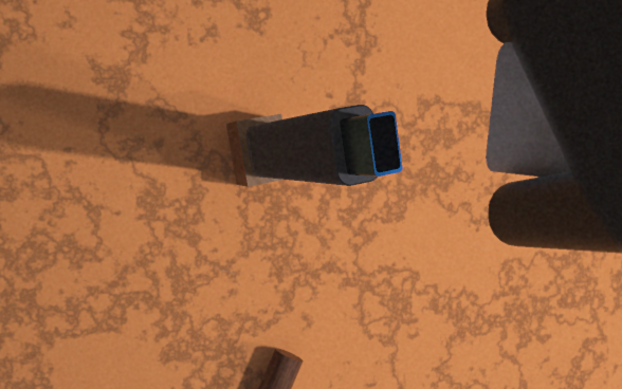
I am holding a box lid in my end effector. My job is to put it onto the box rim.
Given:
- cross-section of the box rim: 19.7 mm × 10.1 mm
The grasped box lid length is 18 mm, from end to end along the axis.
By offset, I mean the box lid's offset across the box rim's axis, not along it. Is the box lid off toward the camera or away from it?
toward
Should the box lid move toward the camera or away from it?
away
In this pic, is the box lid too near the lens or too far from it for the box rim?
Too near
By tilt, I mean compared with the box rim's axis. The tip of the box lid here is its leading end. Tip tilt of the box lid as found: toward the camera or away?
As found, the tip is tilted 28° toward the camera.
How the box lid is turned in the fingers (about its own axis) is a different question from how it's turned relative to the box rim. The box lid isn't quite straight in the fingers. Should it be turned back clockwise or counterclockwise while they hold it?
It should be turned back clockwise, 8 degrees.
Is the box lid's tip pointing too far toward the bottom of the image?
No
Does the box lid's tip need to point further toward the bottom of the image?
Yes
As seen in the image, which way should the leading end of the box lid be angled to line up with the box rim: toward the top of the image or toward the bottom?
bottom
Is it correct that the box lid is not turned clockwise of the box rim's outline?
No
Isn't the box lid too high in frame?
Yes
